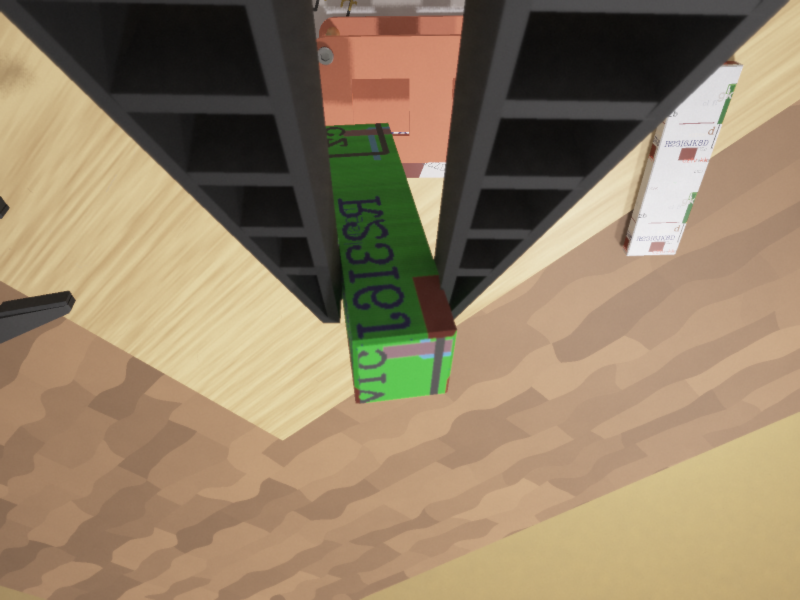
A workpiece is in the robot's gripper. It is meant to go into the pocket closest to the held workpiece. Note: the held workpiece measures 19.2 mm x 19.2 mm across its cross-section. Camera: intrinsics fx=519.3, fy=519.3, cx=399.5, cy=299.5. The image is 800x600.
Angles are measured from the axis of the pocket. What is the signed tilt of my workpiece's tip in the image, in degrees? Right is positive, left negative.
-9°

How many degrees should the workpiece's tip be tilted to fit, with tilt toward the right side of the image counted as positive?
9°

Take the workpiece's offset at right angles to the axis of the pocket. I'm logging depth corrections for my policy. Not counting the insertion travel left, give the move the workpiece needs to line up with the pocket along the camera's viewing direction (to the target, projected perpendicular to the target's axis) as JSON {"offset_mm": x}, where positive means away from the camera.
{"offset_mm": -3.8}

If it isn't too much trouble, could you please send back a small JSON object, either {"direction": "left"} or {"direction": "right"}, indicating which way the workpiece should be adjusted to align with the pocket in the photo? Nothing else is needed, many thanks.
{"direction": "right"}

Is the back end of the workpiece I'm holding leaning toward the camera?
No.
